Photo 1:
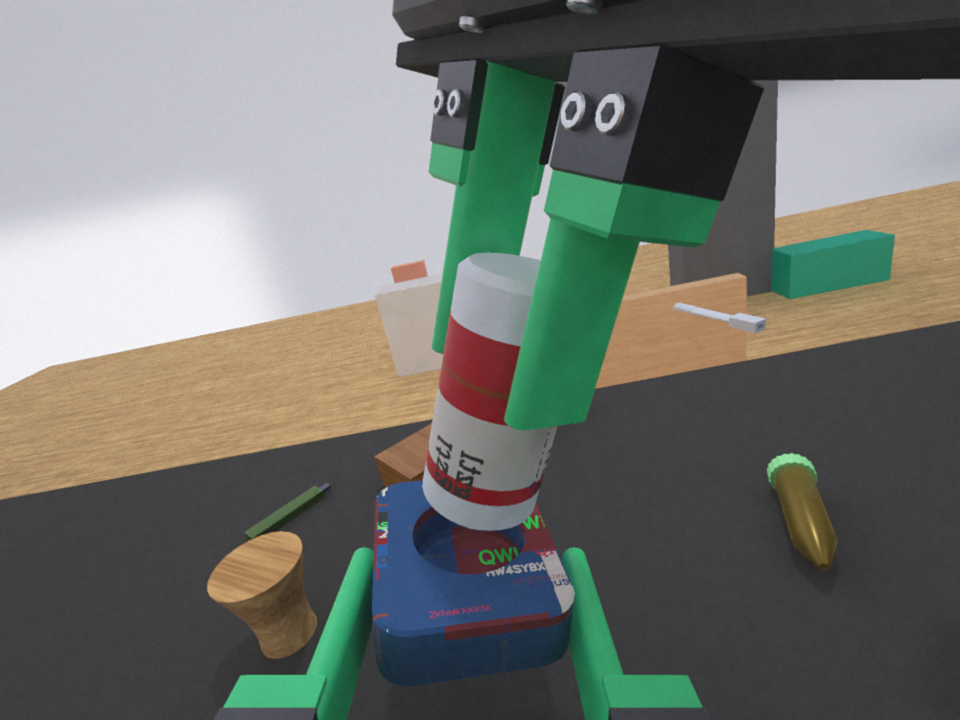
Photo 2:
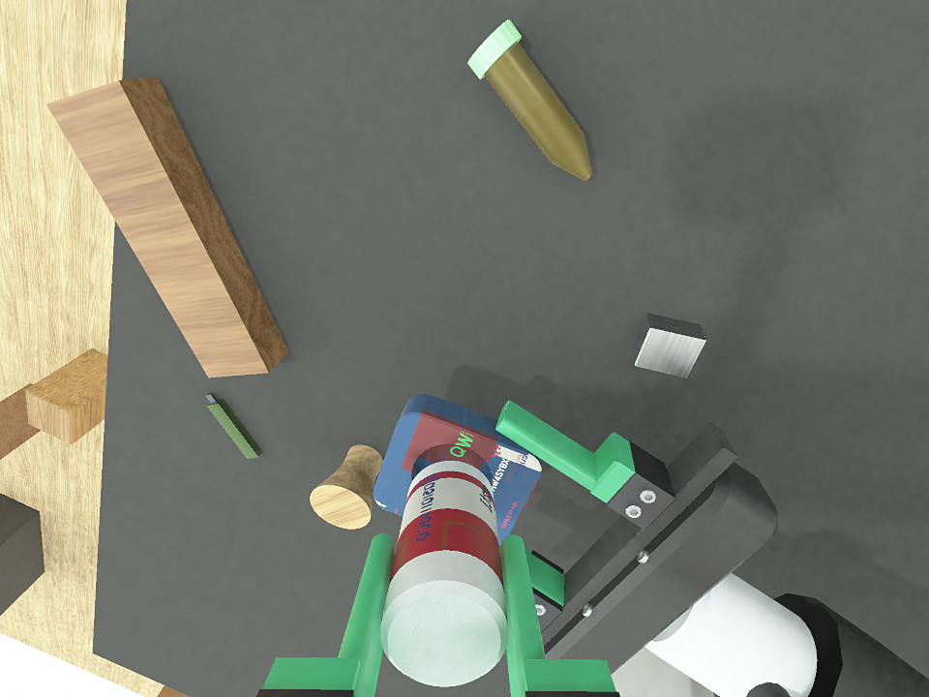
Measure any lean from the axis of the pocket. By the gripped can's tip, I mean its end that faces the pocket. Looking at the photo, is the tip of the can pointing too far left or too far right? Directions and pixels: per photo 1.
It's pointing too far left.
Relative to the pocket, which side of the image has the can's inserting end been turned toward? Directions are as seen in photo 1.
Left
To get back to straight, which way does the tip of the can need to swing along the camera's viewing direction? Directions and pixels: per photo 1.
Toward the camera
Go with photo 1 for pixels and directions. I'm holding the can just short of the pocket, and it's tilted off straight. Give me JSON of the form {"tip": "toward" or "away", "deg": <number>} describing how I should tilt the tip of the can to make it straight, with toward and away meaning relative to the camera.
{"tip": "toward", "deg": 2}
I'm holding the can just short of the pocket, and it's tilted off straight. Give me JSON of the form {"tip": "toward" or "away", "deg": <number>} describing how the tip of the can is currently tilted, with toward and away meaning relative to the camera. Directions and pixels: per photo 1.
{"tip": "away", "deg": 2}
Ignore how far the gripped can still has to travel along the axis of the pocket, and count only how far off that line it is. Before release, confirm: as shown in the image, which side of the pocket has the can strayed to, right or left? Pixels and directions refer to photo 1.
Right
